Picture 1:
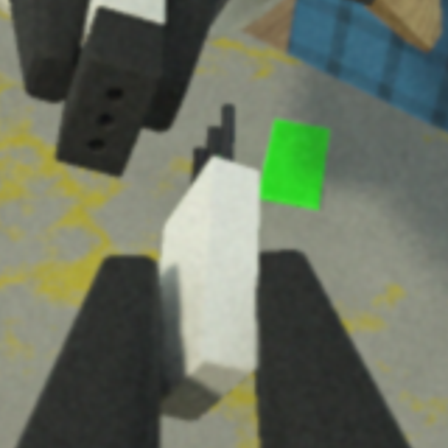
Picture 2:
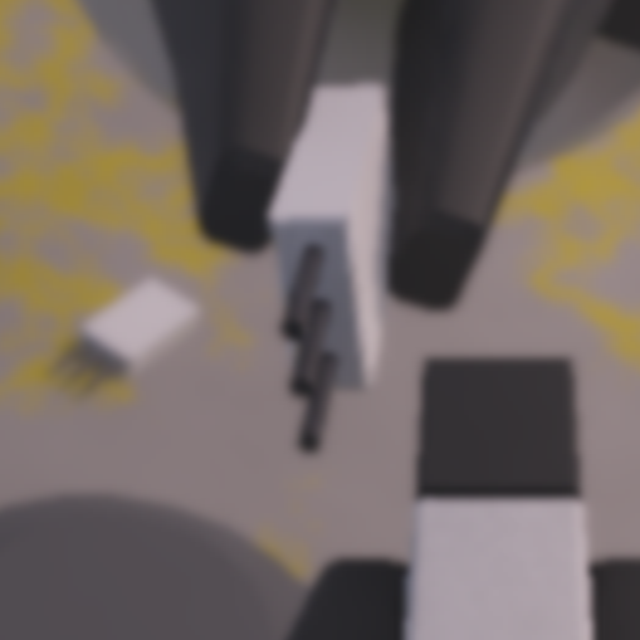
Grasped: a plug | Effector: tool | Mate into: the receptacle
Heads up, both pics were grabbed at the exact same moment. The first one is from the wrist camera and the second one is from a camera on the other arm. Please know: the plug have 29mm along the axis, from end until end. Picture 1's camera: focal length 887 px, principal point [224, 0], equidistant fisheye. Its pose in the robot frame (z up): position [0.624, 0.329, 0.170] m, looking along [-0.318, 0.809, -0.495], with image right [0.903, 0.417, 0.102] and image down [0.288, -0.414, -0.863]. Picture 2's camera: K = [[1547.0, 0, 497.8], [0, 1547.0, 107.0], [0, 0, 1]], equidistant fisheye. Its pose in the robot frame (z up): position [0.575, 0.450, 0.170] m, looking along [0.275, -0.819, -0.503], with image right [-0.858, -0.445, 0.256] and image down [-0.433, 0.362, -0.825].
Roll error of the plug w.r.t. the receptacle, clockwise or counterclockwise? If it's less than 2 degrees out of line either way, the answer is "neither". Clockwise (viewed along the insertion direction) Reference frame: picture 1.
clockwise
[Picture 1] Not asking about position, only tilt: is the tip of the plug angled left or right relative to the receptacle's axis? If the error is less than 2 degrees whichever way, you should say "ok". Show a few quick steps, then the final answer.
Tip at [213, 130]
20 mm back along its center line: [204, 299]
If it were straight, that would be at [221, 280]
The difference has a component of 15.4 px left
At about 11.89 px/mm, that's 15.4 / 11.89 = 1.3 mm
Its rear end leans asin(1.3 / 20) = 4° that way, so its tip points right
So: right
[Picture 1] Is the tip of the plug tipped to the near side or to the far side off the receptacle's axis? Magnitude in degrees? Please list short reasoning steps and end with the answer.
Tip at [213, 130]
20 mm back along its center line: [204, 299]
If it were straight, that would be at [221, 280]
The difference has a component of 21.3 px to the far side
At about 7.61 px/mm, that's 21.3 / 7.61 = 2.8 mm
Its rear end leans asin(2.8 / 20) = 8° that way, so its tip points to the near side
So: 8 degrees to the near side
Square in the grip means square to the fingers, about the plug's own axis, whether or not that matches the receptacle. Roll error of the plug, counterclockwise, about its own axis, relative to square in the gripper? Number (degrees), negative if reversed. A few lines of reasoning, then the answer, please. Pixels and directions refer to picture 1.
Across its tip, its midline runs from [208, 128] to [219, 132]
Square in the fingers, that would run from [207, 129] to [220, 130]
So it's rolled about 25° clockwise
So: -25
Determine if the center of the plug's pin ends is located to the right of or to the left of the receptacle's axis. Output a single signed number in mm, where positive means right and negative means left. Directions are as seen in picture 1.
10.9
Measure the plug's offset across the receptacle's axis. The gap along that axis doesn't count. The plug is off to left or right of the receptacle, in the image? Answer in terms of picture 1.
Right
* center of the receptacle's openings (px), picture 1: [106, 122]
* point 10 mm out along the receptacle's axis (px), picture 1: [99, 189]
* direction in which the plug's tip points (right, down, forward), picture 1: [0.03, -0.62, 0.78]
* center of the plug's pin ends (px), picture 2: [300, 388]
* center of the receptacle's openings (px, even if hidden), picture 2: [498, 457]
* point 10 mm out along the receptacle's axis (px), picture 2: [498, 338]
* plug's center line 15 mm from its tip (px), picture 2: [333, 257]
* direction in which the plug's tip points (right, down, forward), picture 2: [-0.02, 0.37, -0.93]
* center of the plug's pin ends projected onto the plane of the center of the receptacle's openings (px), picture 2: [298, 404]
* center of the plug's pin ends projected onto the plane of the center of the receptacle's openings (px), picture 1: [213, 122]
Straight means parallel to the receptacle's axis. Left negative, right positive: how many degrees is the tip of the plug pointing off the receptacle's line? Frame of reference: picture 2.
-2°
